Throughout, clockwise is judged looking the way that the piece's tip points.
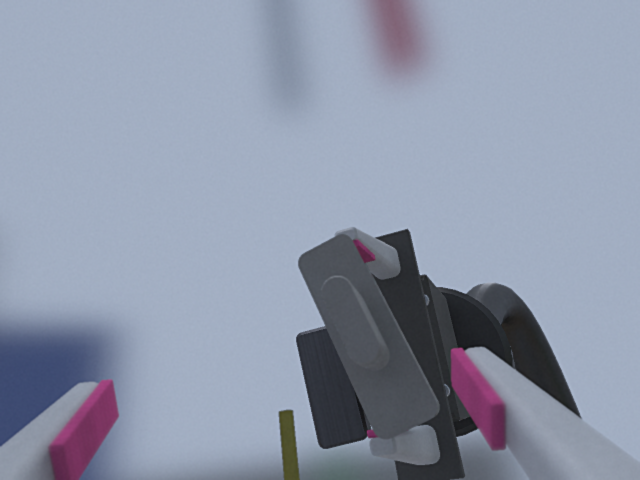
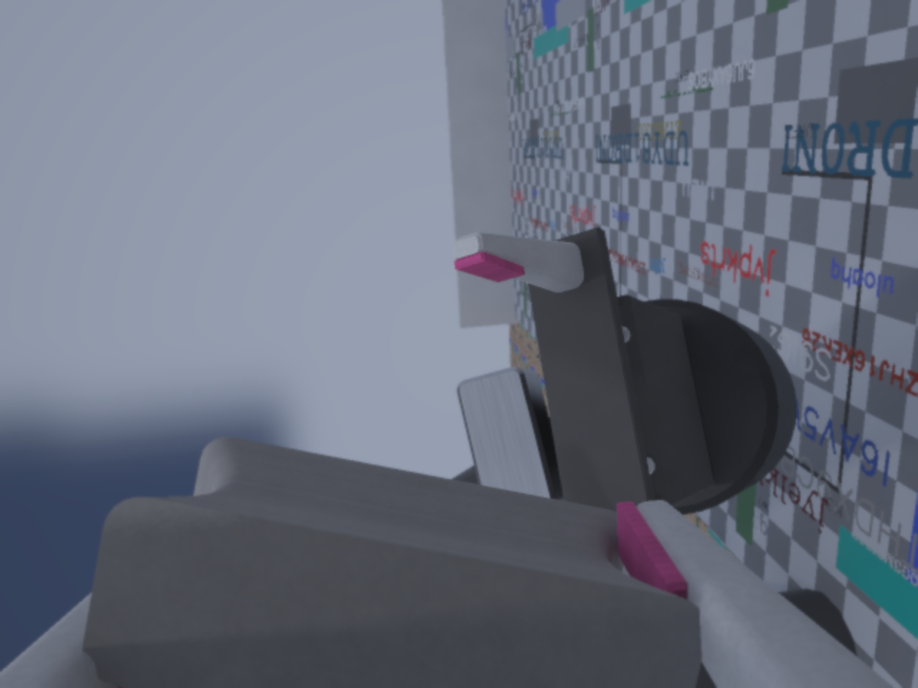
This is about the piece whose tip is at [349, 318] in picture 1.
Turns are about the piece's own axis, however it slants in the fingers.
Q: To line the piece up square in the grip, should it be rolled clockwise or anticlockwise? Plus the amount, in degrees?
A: 16 degrees anticlockwise
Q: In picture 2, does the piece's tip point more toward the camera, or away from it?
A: away
